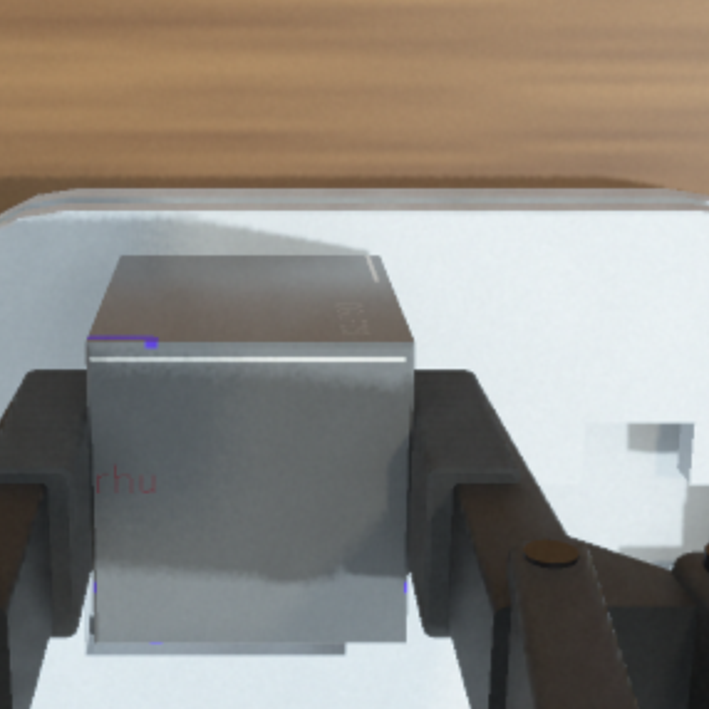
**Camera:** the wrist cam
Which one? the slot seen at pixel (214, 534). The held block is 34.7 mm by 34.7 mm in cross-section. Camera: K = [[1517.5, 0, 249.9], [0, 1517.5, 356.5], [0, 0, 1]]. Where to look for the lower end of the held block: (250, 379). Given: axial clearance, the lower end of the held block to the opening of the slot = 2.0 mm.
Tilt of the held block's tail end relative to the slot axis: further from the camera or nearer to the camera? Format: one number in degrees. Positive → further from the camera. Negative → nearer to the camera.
0

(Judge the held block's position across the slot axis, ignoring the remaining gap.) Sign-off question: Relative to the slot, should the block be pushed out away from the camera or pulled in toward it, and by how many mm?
Out away from the camera, 24 mm

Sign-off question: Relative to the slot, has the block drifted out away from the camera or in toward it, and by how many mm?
In toward the camera, 24 mm

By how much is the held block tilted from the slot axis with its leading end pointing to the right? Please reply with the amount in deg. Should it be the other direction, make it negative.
0

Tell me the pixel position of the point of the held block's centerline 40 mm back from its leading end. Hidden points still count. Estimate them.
(250, 480)

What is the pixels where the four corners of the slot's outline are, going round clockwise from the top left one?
(77, 407), (350, 407), (345, 655), (85, 655)

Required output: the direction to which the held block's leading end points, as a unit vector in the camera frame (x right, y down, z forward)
[0.00, -0.27, 0.96]

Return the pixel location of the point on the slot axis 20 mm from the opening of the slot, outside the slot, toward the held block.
(211, 594)

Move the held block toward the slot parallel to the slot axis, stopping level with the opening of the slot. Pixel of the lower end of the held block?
(250, 375)

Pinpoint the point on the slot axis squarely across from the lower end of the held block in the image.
(214, 539)
